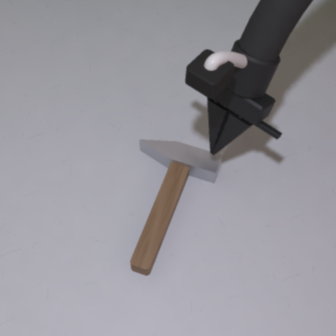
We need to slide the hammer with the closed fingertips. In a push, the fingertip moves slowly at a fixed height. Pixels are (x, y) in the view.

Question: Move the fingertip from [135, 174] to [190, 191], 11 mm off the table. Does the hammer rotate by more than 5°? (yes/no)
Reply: yes
